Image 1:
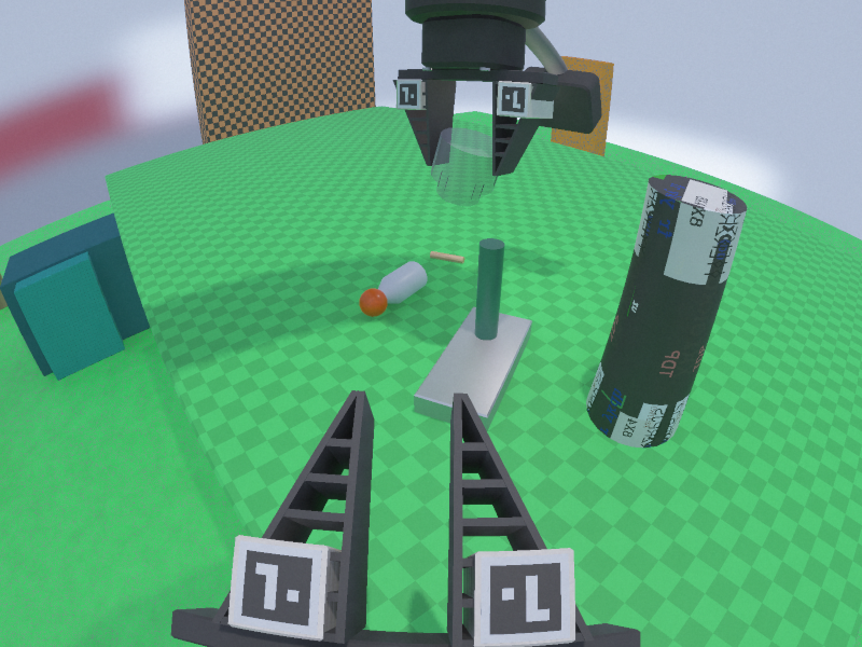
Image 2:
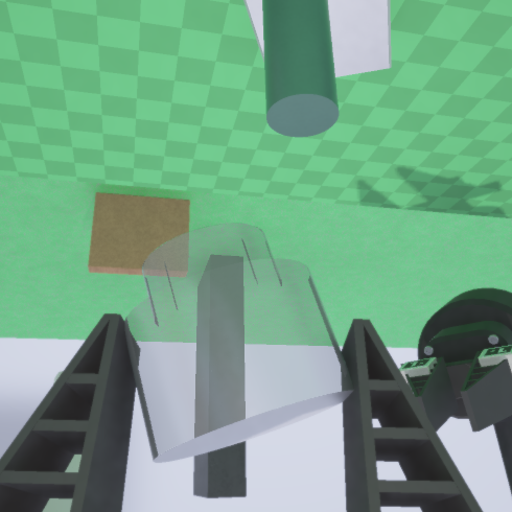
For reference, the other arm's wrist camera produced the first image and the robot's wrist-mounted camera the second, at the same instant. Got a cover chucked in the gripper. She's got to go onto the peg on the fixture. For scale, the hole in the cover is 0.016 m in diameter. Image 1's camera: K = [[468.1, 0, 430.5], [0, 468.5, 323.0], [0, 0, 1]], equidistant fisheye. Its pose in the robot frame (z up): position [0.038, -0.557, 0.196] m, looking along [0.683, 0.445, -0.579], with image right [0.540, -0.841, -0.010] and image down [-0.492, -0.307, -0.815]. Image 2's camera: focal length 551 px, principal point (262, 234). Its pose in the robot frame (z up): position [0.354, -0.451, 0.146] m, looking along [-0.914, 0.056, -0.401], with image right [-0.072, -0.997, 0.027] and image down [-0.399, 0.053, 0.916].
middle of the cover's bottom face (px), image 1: (457, 194)
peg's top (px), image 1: (492, 243)
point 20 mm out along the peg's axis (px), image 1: (493, 211)
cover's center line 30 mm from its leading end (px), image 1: (472, 147)
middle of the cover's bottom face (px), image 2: (205, 254)
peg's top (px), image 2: (302, 116)
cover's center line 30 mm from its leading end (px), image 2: (251, 407)
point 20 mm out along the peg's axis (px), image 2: (308, 204)
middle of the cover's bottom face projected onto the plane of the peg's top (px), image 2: (206, 136)
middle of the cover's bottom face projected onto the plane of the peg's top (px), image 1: (456, 238)
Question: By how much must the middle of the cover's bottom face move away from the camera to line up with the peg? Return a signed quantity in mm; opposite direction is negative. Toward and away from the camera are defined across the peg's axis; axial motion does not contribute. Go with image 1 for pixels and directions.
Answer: -5.0
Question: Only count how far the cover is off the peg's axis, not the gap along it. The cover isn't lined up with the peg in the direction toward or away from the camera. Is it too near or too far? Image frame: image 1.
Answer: Too far
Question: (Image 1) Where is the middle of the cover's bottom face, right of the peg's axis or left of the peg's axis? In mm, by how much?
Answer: left, 20.5 mm
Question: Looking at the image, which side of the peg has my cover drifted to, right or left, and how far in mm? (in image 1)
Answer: Left, 20.5 mm
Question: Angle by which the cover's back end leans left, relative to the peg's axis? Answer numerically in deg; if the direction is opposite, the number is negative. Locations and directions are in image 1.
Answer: -14
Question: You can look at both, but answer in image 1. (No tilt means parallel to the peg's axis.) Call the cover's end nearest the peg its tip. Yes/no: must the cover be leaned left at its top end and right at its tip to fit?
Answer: yes
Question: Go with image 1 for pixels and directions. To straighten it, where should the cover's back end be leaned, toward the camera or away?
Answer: It should be leaned away from the camera.
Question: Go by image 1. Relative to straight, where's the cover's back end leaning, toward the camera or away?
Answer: It's leaning toward the camera.
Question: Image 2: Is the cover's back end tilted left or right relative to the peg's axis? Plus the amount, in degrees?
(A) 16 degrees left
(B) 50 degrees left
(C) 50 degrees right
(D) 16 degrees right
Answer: D
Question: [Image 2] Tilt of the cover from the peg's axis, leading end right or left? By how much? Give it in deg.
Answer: left, 16 degrees
